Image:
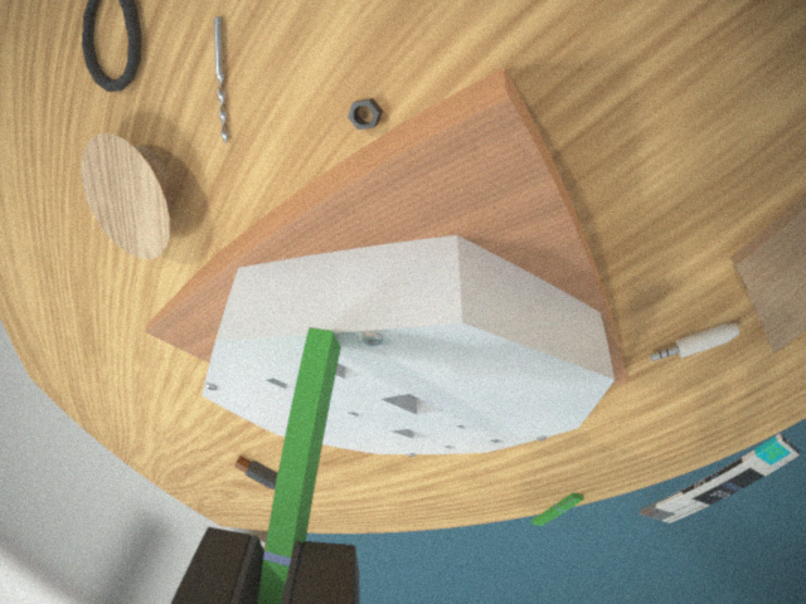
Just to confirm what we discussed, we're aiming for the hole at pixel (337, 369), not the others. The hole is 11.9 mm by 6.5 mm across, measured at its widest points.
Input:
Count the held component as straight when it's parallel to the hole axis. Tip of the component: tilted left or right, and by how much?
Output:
Right by 4°

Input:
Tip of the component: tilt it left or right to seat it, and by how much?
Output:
Left by 4°

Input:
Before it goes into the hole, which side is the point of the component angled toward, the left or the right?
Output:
It's angled toward the right.

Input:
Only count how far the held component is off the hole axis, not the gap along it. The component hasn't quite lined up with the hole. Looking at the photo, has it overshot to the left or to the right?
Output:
It has overshot to the left.

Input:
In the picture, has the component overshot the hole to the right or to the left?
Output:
It has overshot to the left.

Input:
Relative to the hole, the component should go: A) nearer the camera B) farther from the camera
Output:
B

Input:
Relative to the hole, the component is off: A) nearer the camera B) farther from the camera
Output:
A

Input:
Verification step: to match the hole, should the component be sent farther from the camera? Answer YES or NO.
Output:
YES

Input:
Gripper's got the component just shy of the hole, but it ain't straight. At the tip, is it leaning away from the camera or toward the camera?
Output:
Toward

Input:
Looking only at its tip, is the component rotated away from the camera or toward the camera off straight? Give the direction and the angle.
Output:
Toward the camera, 9°
